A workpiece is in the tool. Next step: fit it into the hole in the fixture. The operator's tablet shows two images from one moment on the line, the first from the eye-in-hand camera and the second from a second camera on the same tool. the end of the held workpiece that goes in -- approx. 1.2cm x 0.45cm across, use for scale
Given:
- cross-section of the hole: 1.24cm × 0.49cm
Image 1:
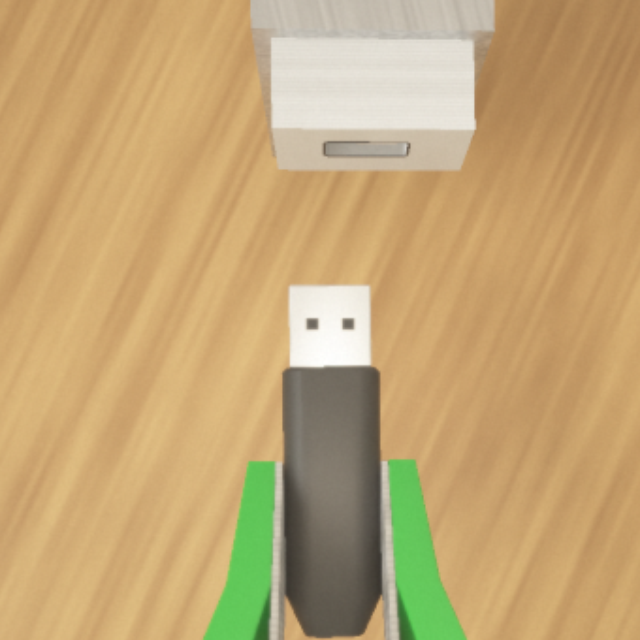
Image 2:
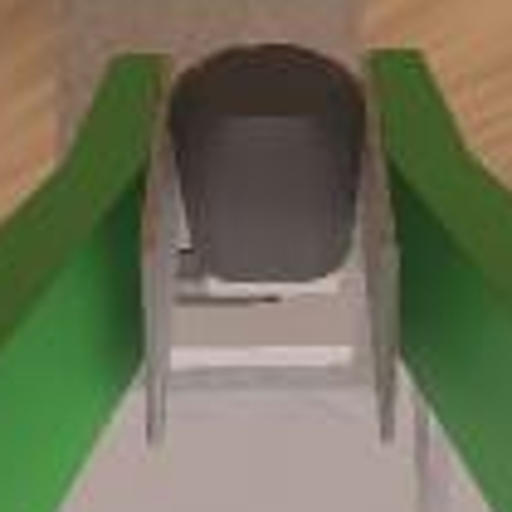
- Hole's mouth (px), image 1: (366, 149)
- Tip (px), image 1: (329, 287)
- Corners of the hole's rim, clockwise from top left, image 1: (325, 142), (407, 143), (405, 155), (326, 155)
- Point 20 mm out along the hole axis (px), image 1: (367, 278)
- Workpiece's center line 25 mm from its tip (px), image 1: (332, 455)
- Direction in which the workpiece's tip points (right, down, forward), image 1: [-0.01, -1.00, -0.05]
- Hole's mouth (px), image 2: (216, 276)
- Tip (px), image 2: (272, 271)
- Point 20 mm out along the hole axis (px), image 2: (210, 238)
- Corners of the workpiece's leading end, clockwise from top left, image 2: (208, 249), (335, 247), (337, 293), (208, 296)
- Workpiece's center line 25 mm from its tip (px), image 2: (269, 192)
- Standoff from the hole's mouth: 22 mm
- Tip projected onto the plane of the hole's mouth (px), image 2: (273, 310)
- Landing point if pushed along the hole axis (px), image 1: (328, 139)
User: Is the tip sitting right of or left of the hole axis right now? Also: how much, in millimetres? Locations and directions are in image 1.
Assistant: 6 mm left
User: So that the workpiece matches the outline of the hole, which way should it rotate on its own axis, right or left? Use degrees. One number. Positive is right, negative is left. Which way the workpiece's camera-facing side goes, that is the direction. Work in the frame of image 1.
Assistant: 0
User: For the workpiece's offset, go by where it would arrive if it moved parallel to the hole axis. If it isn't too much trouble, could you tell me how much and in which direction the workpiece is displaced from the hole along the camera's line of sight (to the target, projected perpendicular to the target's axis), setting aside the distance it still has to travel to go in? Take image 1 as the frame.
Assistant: 4 mm toward the camera
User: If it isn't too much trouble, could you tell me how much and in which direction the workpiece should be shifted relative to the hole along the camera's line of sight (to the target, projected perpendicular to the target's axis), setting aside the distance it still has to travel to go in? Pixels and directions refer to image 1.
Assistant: 4 mm away from the camera
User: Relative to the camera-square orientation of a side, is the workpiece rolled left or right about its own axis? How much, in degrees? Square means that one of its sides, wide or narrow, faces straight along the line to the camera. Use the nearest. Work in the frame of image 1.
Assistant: 0 deg
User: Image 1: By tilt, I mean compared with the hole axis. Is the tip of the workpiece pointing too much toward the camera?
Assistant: Yes
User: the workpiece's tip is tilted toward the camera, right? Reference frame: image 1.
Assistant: yes
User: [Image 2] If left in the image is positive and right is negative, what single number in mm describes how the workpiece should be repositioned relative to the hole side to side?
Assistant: +6 mm
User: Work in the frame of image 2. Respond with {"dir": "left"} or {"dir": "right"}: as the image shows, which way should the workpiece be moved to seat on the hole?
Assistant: {"dir": "left"}
